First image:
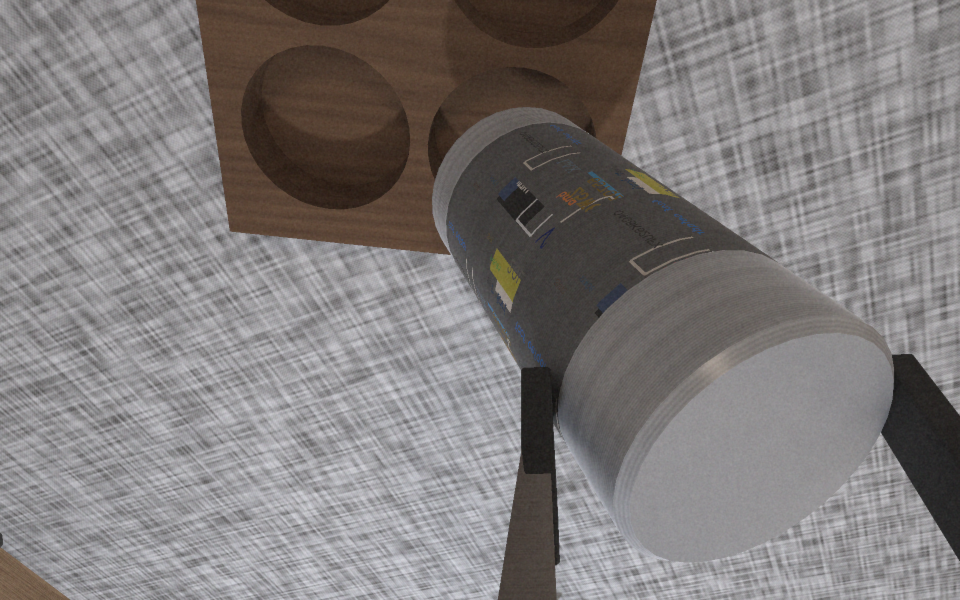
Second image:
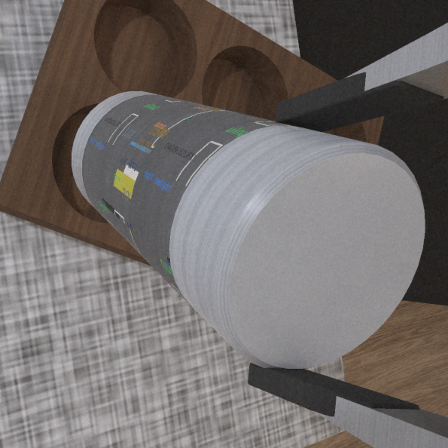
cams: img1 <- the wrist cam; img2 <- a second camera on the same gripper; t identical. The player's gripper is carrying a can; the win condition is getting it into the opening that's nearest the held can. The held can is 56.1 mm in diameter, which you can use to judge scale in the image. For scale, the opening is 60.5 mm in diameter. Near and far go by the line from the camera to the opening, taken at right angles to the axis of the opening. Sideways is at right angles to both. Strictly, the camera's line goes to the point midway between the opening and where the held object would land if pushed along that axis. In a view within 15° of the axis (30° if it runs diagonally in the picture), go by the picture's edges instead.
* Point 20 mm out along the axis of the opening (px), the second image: [126, 156]
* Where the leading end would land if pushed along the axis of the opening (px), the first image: [515, 158]
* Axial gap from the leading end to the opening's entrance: 28.4 mm

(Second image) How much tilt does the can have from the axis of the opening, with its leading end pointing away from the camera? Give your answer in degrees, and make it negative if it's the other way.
10.7

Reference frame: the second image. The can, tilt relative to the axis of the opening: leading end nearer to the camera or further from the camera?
Further

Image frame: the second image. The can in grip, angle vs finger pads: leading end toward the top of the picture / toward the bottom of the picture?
Up
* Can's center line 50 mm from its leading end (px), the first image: [581, 263]
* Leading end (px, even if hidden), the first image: [514, 192]
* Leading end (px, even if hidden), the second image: [130, 155]
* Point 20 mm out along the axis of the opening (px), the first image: [510, 176]
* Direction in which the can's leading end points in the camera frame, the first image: [-0.31, -0.51, 0.80]

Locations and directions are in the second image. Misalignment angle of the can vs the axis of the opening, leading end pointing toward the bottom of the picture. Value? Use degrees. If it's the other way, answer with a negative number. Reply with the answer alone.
-18.6

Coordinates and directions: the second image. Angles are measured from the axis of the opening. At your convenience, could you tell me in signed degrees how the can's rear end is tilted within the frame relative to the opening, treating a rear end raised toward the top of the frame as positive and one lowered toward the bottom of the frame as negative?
-18.6°
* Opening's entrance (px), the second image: [109, 163]
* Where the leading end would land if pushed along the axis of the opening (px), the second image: [106, 164]

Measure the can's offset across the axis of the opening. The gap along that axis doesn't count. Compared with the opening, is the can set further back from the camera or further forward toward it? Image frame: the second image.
Further forward

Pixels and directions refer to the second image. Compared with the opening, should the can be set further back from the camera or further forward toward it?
Further back
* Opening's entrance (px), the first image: [511, 153]

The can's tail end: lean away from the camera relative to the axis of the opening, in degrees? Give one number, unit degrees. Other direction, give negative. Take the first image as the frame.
-2.6

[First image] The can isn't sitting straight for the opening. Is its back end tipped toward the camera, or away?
Toward
